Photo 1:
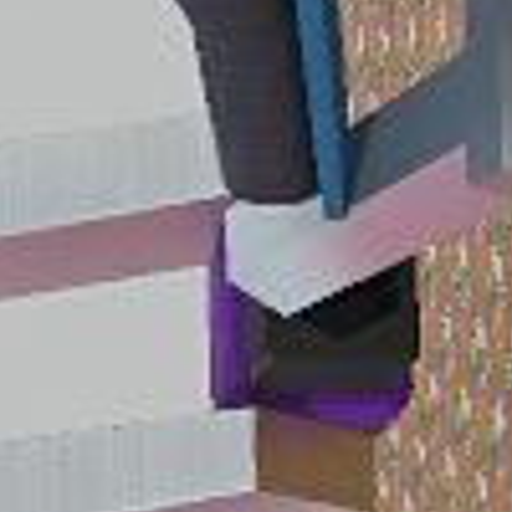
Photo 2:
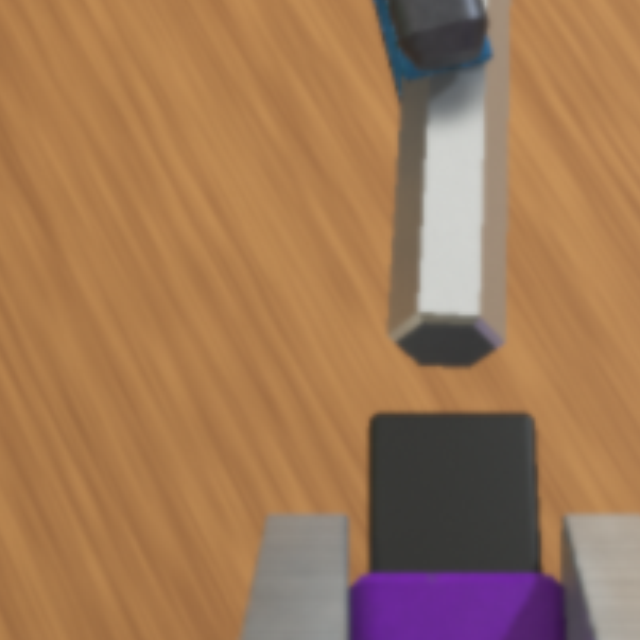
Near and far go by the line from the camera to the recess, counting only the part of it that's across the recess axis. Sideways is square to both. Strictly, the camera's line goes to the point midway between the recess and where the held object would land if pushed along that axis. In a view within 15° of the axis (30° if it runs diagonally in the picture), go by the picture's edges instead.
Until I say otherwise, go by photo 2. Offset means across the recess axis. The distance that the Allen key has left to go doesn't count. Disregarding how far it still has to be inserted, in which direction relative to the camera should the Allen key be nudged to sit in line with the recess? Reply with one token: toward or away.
away

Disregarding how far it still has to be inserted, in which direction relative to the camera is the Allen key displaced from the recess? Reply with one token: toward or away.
toward

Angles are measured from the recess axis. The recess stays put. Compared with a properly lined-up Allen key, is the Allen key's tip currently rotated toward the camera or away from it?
The tip is rotated 11.5° toward the camera.

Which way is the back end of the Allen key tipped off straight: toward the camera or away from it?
The back end is tipped away from the camera.

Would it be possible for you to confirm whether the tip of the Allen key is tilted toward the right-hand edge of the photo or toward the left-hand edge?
It is tilted toward the left-hand edge.
